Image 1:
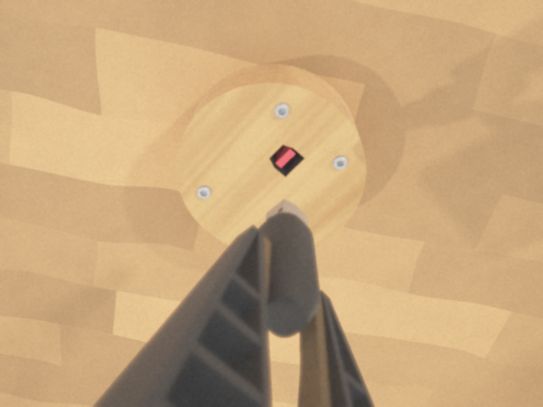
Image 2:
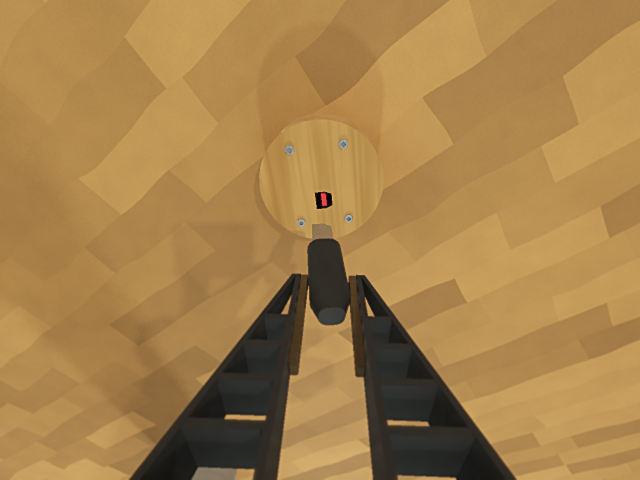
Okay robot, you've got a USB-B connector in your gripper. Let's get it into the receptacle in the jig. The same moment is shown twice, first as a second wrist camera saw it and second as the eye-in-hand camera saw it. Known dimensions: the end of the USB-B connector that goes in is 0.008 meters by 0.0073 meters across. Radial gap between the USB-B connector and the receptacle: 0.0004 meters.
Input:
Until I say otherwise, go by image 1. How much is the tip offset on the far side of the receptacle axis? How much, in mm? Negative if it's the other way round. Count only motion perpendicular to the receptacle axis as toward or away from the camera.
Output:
+0.2

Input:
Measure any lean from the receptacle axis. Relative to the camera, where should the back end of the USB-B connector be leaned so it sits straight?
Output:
Away from the camera

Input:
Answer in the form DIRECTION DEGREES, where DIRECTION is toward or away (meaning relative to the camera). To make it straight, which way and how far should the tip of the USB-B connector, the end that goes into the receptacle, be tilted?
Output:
toward 7.5

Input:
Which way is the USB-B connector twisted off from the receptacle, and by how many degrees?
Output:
Clockwise, 6.6°

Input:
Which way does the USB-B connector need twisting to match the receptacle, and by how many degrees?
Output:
Counterclockwise, 6.6°

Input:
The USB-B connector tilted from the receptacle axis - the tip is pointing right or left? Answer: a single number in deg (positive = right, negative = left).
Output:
-0.2

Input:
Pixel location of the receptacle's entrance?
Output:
[285, 159]

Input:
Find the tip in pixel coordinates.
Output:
[284, 216]

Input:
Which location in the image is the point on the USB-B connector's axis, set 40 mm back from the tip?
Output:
[284, 311]

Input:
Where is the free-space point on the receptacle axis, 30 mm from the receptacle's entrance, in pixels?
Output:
[284, 209]

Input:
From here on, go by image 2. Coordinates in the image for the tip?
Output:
[321, 232]

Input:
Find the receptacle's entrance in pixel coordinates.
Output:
[323, 200]

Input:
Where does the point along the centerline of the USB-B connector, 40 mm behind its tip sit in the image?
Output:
[331, 311]

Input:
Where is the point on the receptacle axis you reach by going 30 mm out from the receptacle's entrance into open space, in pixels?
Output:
[322, 228]

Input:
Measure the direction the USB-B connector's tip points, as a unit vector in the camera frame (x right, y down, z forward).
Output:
[-0.06, -0.57, 0.82]

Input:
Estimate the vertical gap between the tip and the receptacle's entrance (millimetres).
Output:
33.0 mm

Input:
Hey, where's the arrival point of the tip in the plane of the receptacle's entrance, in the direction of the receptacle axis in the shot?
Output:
[323, 200]

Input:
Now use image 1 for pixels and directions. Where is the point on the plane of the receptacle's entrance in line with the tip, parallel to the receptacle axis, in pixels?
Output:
[285, 160]
